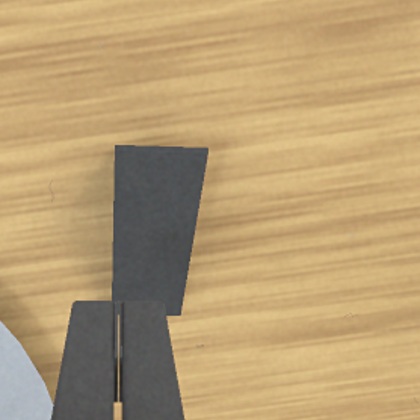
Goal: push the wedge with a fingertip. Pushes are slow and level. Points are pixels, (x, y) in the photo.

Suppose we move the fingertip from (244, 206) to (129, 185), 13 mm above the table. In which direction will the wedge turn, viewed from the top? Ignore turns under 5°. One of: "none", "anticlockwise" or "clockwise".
anticlockwise
